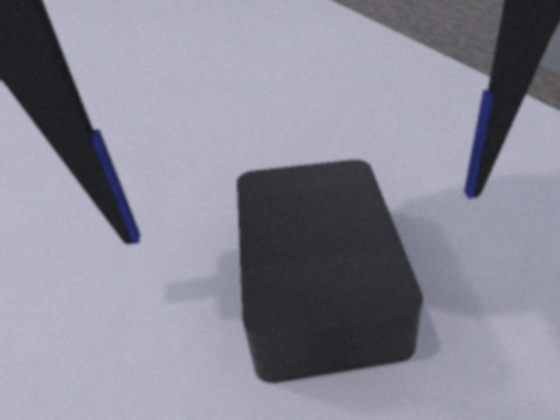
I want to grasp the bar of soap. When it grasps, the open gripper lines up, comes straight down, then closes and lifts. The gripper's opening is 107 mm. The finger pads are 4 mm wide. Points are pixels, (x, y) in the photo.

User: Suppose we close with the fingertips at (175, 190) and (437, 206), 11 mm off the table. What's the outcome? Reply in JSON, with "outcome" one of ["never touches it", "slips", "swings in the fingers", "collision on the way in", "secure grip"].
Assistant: {"outcome": "slips"}
